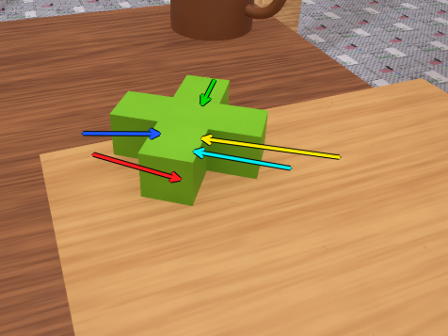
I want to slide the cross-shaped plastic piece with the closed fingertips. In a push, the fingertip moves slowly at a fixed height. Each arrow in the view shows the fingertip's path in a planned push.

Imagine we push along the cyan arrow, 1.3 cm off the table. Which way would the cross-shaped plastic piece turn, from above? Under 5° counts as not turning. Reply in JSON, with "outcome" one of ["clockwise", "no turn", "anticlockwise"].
{"outcome": "clockwise"}
